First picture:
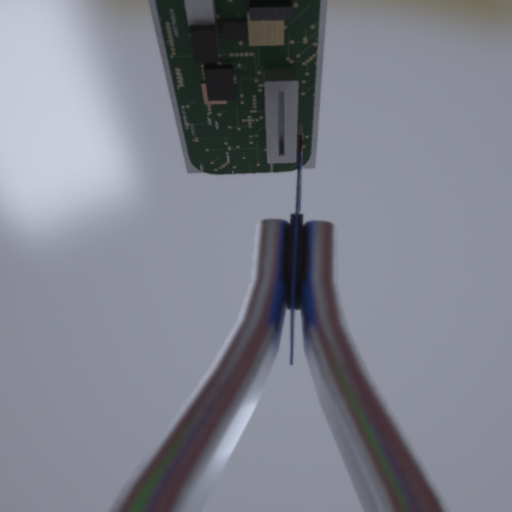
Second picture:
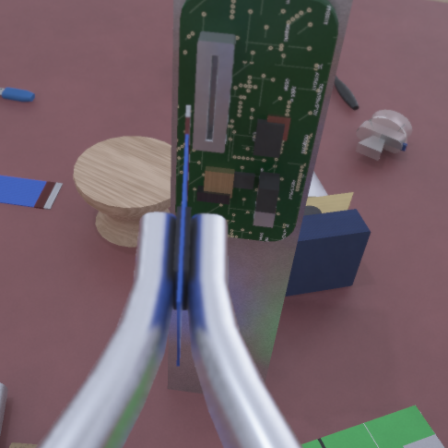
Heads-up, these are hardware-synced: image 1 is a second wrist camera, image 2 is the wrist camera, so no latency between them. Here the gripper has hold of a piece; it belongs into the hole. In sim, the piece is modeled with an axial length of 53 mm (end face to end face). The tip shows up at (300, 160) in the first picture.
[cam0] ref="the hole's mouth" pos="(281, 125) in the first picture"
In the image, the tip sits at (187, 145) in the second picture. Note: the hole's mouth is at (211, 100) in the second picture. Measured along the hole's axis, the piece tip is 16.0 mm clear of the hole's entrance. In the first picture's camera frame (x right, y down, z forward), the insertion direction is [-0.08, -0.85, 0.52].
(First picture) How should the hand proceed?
Tilt the piece's rear end 6 degrees right and 7 degrees to the far side, pivoting on its tip. Move the piece 4.2 mm left and 2.8 mm to the far side. Then push it straight in.
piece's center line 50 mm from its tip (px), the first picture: (292, 323)
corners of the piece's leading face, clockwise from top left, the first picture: (299, 124), (303, 124), (301, 192), (297, 192)
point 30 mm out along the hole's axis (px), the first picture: (288, 211)
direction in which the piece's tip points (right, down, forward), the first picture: [0.03, -0.79, 0.62]
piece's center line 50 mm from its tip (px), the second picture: (179, 320)
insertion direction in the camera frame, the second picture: [0.13, -0.70, 0.70]
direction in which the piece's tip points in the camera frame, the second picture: [0.03, -0.79, 0.62]
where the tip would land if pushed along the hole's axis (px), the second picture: (196, 109)
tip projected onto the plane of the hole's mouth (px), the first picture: (295, 117)
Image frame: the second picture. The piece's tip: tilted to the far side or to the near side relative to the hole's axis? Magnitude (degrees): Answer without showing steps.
near side, 5 degrees
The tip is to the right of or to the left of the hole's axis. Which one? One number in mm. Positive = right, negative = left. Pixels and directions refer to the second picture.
-3.5
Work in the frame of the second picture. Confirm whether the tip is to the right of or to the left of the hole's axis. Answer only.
left
